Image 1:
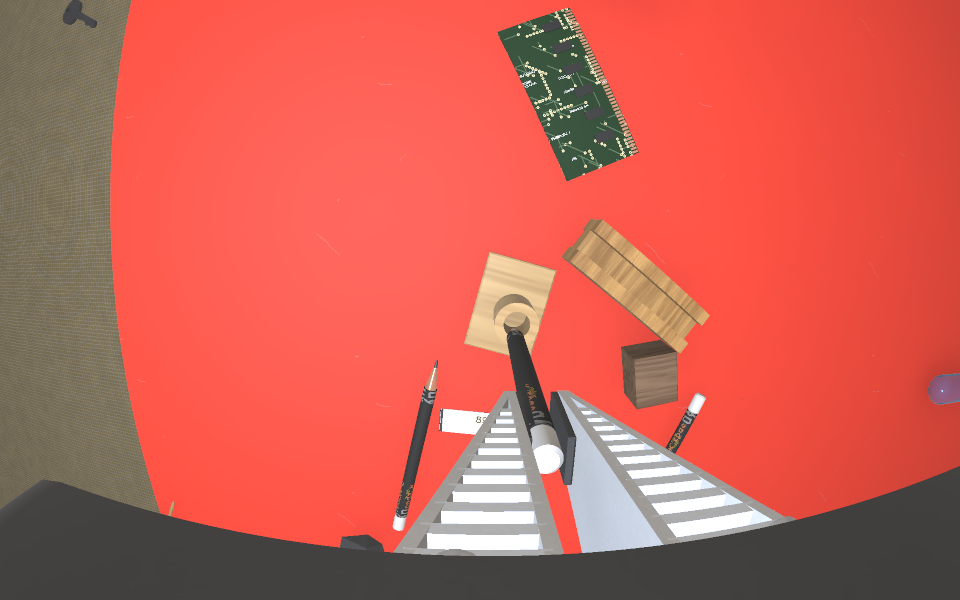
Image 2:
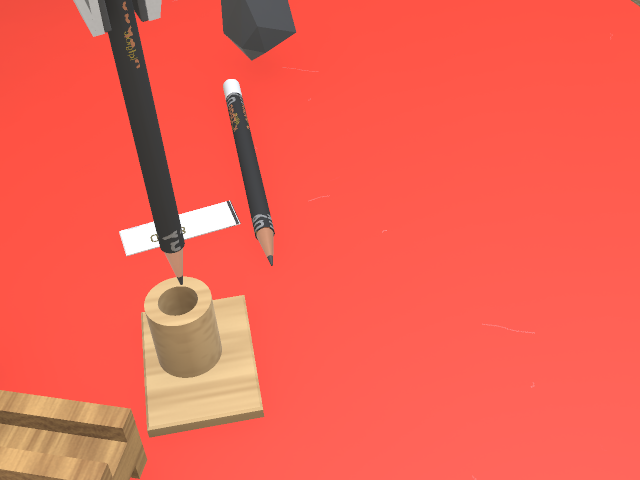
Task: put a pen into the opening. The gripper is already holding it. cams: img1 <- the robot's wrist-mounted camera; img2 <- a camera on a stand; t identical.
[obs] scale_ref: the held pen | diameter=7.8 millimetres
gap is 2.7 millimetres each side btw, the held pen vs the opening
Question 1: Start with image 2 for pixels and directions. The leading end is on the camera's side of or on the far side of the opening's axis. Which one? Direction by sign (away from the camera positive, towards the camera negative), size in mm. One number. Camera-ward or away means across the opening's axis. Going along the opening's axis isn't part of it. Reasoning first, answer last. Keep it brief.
Image 2: leading end at (181, 284), opening at (177, 300)
Image 1: leading end at (512, 328), opening at (516, 324)
Let g be the gap along the axis, d the offset away from image 2's camera, and s the offset to the right in image 2
s ≈ 2.4 mm
In image 2 it looks 4.9 mm out along the axis: 0.7 g + 0.71 d = 4.9
In image 1 it looks 1.1 mm out along the axis: 0.24 g + 0.86 d - 0.45 s = 1.1
Solving: g = 6.2 mm, d = 0.8 mm
Answer: 0.8
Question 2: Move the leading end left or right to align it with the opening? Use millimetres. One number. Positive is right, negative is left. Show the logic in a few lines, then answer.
Leading end at (181, 284), opening at (177, 300)
Gap along the axis ≈ 6.1 mm
Pushed straight in, it lands at (184, 297)
Its miss has a component of 7.3 px right
Scale that way ≈ 3.1 px/mm
Offset = 7.3 / 3.1 = 2.4 mm
Answer: -2.4
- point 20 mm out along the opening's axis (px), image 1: (520, 335)
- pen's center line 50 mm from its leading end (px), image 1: (521, 360)
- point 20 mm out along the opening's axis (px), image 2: (167, 256)
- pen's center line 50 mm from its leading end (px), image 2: (153, 163)
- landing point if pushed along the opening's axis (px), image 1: (511, 325)
